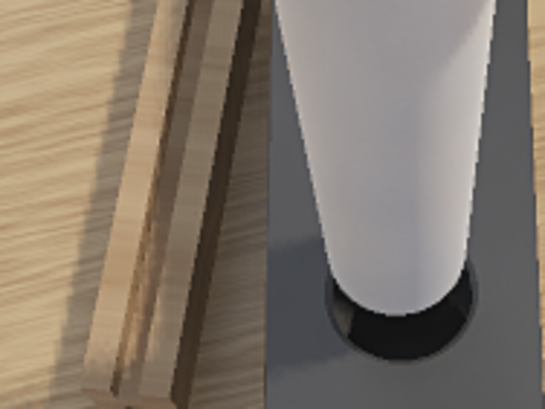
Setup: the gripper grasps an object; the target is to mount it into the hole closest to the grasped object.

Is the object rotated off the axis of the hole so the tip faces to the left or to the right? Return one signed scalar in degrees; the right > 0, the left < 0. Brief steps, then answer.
Tip at (396, 249)
50 mm back along its center line: (391, 135)
If it were straight, that would be at (380, 116)
The difference has a component of 9.1 px to the right
At about 7.73 px/mm, that's 9.1 / 7.73 = 1.2 mm
Its back end leans asin(1.2 / 50) = 1° that way, so its tip points to the left
=> -1

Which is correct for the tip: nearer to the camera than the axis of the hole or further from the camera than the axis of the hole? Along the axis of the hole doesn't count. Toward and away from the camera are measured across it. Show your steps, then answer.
Tip at (396, 249), hole at (401, 291)
Gap along the axis ≈ 17.0 mm
Pushed straight in, it lands at (400, 283)
Its miss has a component of 7.7 px further from the camera
Scale that way ≈ 5.43 px/mm
Offset = 7.7 / 5.43 = 1.4 mm
=> further

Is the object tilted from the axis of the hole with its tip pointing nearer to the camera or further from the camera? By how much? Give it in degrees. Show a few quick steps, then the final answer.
Tip at (396, 249)
50 mm back along its center line: (391, 135)
If it were straight, that would be at (380, 116)
The difference has a component of 20.7 px nearer to the camera
At about 7.06 px/mm, that's 20.7 / 7.06 = 2.9 mm
Its back end leans asin(2.9 / 50) = 3° that way, so its tip points further from the camera
=> 3° further
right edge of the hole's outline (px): (472, 282)
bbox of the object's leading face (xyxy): [335, 191, 458, 309]
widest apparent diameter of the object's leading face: 123 px
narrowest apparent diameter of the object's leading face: 117 px
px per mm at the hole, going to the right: 5.7
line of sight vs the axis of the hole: 19°
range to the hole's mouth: 24.8 cm
